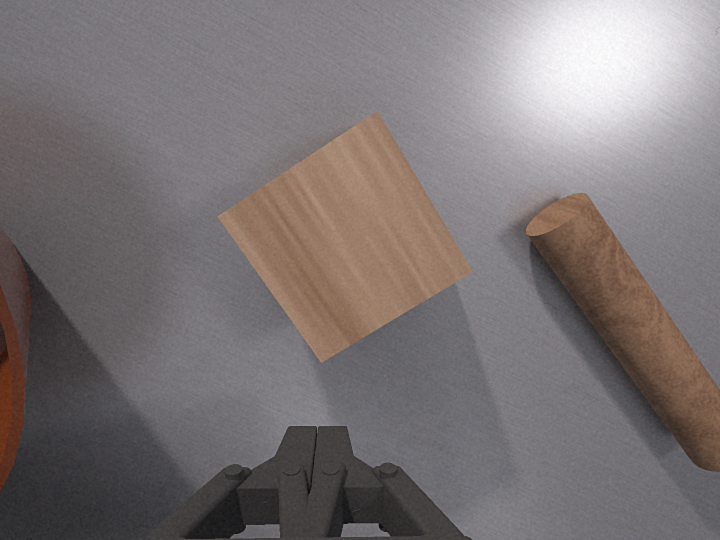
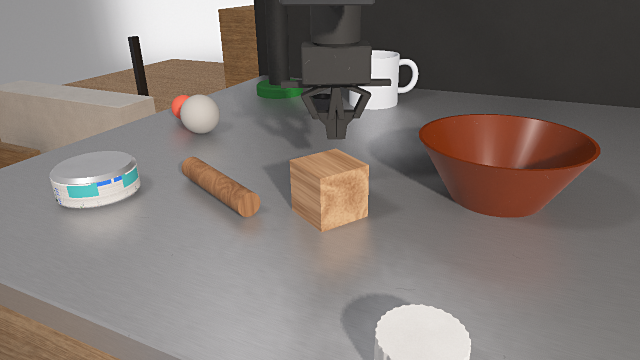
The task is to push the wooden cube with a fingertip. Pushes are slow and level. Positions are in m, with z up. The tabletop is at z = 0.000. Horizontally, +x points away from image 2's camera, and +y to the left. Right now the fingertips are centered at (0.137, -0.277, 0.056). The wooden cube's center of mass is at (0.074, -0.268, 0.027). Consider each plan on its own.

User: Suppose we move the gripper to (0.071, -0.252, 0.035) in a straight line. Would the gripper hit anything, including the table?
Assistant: Yes.

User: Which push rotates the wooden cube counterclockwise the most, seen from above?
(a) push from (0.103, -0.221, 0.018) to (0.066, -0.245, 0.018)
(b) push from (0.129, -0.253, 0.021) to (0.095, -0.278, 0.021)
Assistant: (a)

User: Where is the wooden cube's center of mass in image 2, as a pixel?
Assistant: (328, 188)

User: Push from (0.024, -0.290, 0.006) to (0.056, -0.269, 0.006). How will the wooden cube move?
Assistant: It slides, and turns clockwise by about 35° (seen from above).

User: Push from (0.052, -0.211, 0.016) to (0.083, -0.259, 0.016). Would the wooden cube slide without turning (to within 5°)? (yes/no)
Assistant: no

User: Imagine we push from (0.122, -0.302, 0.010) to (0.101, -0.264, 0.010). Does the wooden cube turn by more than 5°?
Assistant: Yes.

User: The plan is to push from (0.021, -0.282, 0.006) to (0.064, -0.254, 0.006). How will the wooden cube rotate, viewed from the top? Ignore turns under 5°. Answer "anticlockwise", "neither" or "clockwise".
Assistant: clockwise

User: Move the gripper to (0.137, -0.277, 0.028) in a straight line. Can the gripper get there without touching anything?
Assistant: Yes.

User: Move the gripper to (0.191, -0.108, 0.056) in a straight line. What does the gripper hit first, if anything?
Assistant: Nothing

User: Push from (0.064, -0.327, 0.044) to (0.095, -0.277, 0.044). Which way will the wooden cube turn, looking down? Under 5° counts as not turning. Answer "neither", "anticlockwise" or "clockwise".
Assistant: anticlockwise
